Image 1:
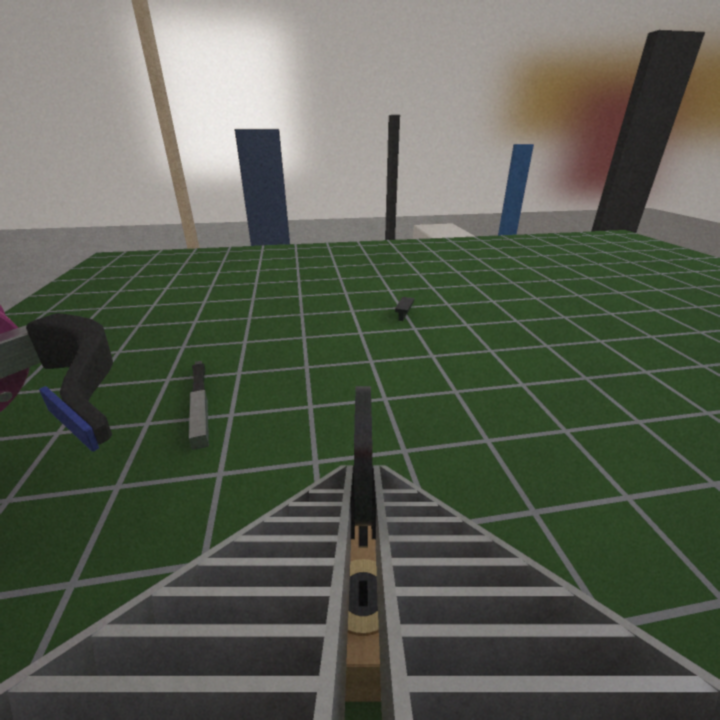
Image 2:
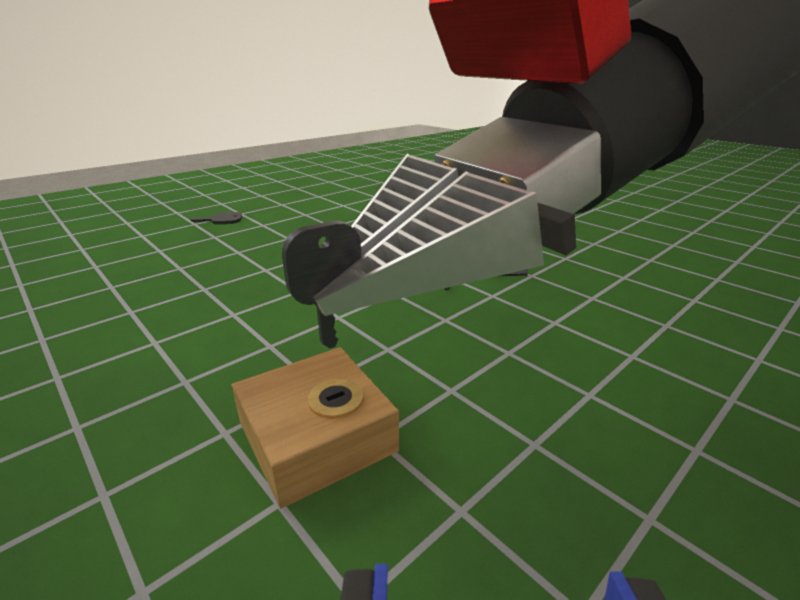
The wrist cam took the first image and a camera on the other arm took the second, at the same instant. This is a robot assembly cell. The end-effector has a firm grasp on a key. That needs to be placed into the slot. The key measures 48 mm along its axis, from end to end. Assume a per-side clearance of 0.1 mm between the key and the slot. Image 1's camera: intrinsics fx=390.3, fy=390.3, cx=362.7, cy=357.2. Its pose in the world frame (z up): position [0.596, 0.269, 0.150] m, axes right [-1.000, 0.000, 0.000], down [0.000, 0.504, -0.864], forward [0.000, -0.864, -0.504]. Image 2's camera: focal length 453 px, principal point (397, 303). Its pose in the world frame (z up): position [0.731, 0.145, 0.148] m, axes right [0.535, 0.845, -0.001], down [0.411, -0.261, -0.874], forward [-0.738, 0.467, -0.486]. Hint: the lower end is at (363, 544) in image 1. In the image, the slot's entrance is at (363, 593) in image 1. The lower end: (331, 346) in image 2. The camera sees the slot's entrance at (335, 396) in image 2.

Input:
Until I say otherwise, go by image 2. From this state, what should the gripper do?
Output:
It's lined up and straight, so slide it straight in.
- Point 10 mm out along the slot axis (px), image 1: (363, 574)
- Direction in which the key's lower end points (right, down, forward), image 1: [0.00, 0.86, 0.50]
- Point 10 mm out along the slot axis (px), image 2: (333, 376)
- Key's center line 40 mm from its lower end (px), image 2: (322, 248)
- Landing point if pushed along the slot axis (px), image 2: (335, 396)
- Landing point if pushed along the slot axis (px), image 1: (363, 593)
